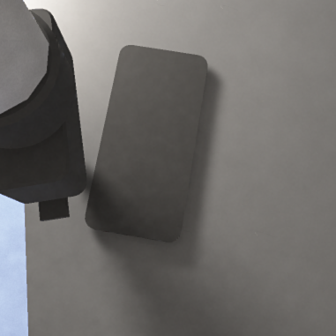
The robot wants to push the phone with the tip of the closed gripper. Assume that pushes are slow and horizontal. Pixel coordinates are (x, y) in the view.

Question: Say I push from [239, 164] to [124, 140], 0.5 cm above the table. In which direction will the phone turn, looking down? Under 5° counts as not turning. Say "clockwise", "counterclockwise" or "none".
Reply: clockwise
